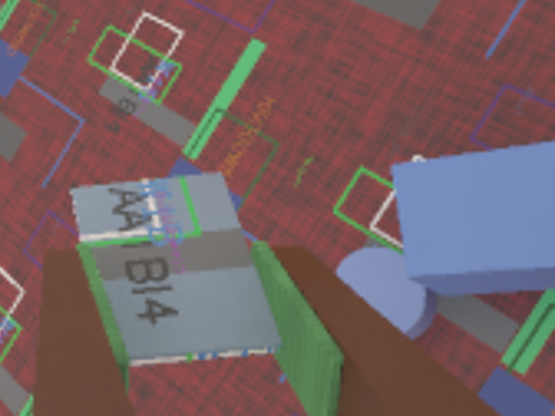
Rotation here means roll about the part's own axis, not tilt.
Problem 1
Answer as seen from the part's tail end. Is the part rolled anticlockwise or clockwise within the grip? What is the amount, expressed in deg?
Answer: anticlockwise, 8 deg

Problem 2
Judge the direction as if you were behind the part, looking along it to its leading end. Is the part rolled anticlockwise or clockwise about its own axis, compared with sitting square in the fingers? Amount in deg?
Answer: anticlockwise, 8 deg

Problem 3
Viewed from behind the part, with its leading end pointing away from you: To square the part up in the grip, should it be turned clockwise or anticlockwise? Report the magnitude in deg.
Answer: clockwise, 8 deg

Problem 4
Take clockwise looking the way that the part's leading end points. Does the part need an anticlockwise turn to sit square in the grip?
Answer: no
